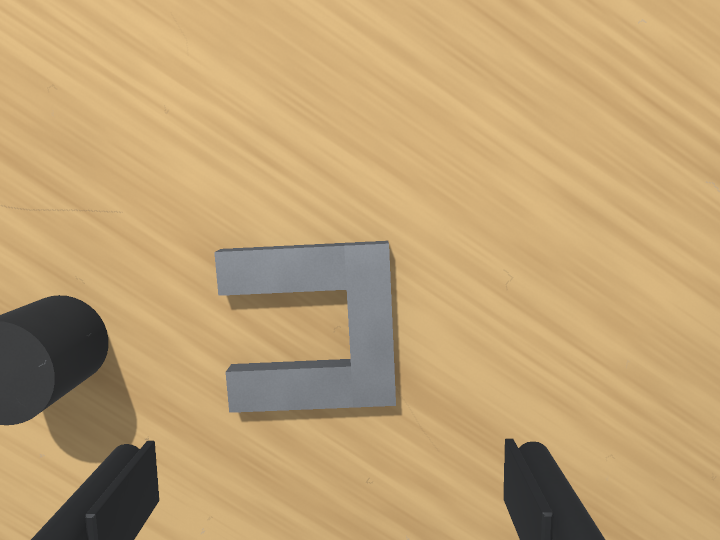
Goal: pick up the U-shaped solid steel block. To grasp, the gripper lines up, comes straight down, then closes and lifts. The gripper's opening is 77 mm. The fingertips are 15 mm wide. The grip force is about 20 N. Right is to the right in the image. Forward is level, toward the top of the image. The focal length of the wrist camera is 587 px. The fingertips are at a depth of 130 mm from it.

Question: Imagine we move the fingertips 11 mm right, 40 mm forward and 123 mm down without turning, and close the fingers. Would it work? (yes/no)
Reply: no

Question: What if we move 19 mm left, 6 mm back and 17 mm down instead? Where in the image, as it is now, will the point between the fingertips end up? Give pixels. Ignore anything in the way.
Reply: (258, 457)

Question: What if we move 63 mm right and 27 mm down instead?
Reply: (573, 421)

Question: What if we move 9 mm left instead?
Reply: (291, 469)

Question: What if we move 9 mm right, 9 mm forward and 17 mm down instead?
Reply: (372, 402)
